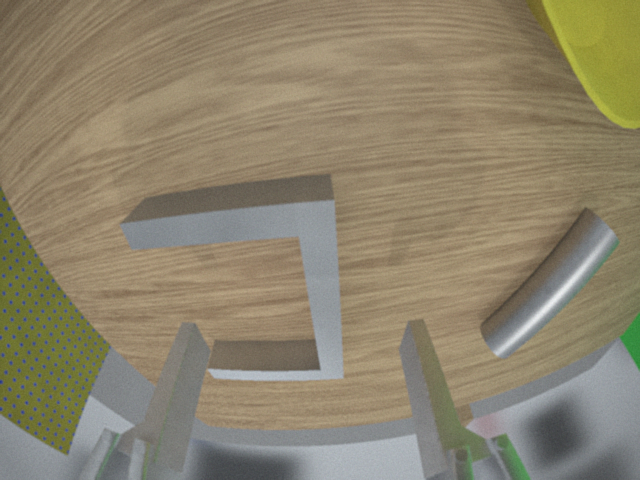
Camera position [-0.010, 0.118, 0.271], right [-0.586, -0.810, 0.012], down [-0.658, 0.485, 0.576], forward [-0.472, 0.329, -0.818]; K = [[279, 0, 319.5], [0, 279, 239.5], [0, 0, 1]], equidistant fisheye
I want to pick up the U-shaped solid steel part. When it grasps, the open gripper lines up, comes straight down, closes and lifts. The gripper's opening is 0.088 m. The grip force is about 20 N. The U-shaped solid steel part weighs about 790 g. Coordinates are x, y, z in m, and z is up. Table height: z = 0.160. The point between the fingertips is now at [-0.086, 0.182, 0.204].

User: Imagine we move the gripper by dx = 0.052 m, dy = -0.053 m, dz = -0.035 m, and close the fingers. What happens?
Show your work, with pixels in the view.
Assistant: Open fingertips: [216, 147] and [441, 143]
Their height above the table: 0.009 m
Way in: clear.
Between the pads: nothing. They close 0.006 m to the side of it.
Answer: The fingers miss it, and close on air.

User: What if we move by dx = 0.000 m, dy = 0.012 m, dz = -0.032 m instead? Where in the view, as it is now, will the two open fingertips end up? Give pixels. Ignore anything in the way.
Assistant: [206, 297] and [368, 295]

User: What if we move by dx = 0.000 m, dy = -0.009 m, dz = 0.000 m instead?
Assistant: [215, 332] and [422, 327]

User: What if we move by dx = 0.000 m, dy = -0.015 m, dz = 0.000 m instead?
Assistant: [223, 328] and [433, 321]

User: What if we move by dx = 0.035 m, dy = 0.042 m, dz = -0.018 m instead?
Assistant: [125, 296] and [279, 302]

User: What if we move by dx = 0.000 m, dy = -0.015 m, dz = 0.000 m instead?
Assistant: [223, 328] and [433, 322]

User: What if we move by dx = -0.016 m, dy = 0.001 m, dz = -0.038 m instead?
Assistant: [241, 298] and [397, 294]

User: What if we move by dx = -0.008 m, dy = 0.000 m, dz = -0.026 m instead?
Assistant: [228, 306] and [398, 302]

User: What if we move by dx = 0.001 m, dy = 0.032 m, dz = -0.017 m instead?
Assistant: [178, 327] and [338, 331]
